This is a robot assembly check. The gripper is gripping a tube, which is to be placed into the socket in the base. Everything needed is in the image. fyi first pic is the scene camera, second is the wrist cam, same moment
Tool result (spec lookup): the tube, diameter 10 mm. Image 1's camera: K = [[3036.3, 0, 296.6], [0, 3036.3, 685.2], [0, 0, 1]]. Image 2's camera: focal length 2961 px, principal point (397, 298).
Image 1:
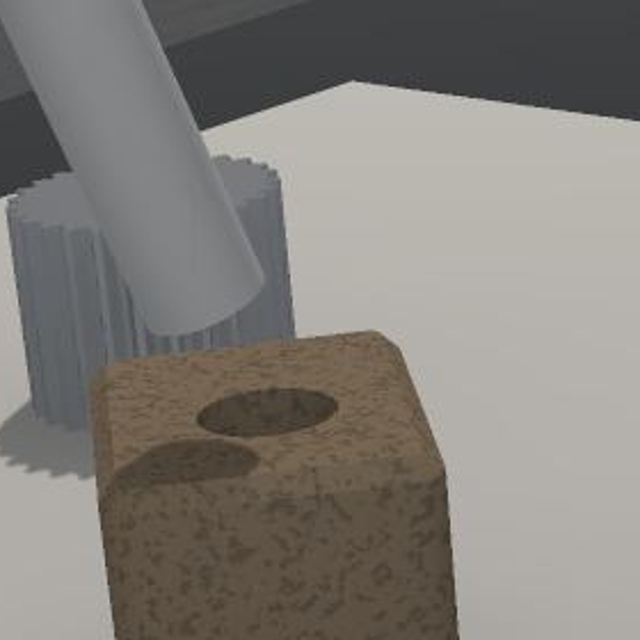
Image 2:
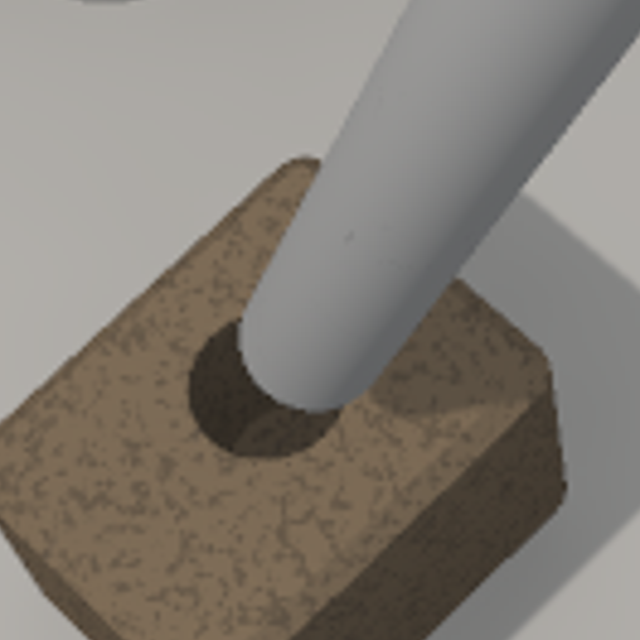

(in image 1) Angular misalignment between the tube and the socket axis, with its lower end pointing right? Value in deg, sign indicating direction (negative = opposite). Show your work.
Lower end at (205, 301)
20 mm back along its center line: (100, 73)
If it were straight, that would be at (177, 45)
The difference has a component of 79.4 px left
At about 13.4 px/mm, that's 79.4 / 13.4 = 5.9 mm
Its rear end leans asin(5.9 / 20) = 17° that way, so its lower end points right
So: 17
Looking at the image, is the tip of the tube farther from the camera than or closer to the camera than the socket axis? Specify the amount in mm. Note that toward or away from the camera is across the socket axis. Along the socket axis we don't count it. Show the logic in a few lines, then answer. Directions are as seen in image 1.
Image 1: lower end at (205, 301), socket at (267, 412)
Image 2: lower end at (313, 338), socket at (267, 385)
Let g be the gap along the axis, d the offset away from image 1's camera, and s the offset to the right in image 1
s ≈ -3.9 mm
In image 1 it looks 9.0 mm out along the axis: 0.94 g + 0.33 d = 9.0
In image 2 it looks 3.9 mm across the axis (right is positive): -0.92 d - 0.4 s = 3.9
Solving: g = 10.5 mm, d = -2.5 mm
So: Closer, 2.5 mm
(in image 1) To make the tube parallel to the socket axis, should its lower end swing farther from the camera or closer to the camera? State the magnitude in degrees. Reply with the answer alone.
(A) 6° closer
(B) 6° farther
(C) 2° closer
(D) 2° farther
A
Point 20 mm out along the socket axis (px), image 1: (241, 167)
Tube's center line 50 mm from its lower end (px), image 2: (469, 96)
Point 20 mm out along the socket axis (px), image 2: (225, 268)
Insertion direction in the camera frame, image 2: [0.10, 0.40, 0.91]
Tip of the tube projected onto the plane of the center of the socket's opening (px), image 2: (332, 397)
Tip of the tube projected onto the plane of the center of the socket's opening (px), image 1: (219, 428)
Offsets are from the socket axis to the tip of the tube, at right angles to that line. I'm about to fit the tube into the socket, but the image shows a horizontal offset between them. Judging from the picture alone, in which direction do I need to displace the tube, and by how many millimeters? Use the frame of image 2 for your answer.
Left, 4.0 mm.
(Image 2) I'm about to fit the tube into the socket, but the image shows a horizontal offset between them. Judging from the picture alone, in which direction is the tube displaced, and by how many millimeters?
Right, 4.0 mm.
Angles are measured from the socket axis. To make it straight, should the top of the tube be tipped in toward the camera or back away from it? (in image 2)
It should be tipped 13 degrees back away from the camera.
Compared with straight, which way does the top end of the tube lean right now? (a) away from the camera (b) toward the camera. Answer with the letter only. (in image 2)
b
